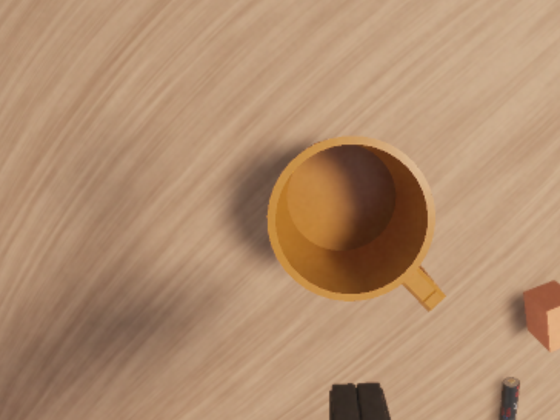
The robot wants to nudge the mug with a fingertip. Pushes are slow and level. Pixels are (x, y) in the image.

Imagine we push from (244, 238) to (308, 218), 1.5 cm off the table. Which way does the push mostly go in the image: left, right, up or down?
right

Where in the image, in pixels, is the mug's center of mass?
(353, 213)

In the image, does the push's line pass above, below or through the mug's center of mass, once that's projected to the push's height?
Through it

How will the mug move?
It slides along with almost no turn.
